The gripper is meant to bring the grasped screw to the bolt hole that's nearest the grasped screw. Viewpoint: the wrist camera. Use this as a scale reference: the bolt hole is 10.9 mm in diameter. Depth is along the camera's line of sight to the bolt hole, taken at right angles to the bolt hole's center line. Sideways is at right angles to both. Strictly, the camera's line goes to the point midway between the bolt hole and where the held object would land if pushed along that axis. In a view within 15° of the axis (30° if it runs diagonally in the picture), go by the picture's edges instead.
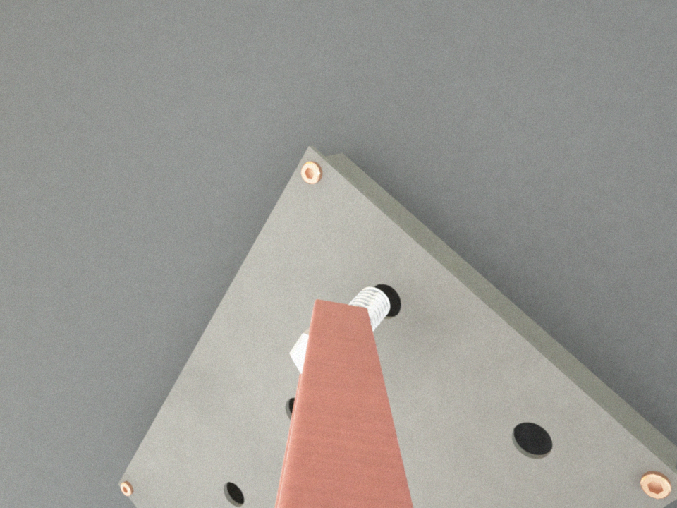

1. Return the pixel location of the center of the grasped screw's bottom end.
(375, 301)

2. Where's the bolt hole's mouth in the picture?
(384, 301)

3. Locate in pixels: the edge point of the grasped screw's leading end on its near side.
(385, 294)

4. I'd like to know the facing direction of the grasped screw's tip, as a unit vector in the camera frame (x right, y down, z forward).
[0.49, -0.45, 0.75]

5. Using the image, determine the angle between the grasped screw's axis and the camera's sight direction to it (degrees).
42°

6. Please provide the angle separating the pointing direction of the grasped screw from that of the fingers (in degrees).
30°

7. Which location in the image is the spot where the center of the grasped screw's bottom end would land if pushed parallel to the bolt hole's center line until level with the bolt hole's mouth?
(386, 293)

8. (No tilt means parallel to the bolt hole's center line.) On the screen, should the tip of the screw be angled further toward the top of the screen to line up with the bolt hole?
No

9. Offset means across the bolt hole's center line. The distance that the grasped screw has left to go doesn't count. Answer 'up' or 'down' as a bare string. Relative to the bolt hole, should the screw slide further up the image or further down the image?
down

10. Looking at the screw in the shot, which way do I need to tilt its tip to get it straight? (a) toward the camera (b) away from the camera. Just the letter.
b

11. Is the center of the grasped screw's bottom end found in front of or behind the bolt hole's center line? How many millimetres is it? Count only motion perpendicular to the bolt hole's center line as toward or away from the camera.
In front, 2.1 mm

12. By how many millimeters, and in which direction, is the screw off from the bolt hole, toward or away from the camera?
2.1 mm toward the camera
